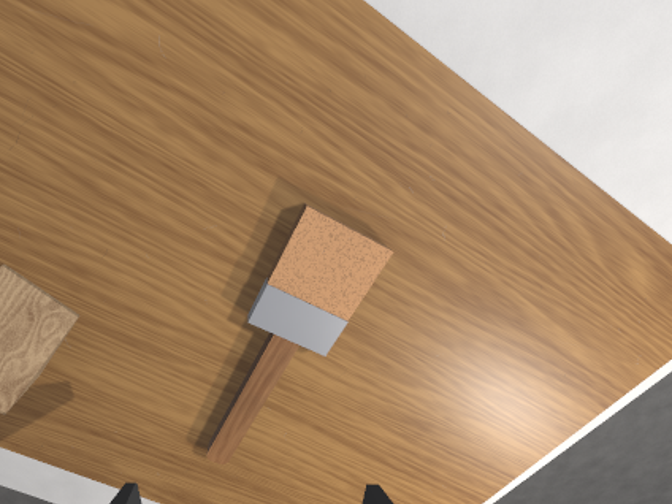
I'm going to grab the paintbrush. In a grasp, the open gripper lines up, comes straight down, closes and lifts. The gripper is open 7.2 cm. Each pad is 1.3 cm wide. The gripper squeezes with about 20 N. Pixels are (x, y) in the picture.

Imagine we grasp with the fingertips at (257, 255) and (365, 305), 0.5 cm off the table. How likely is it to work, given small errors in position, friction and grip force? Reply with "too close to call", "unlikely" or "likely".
likely
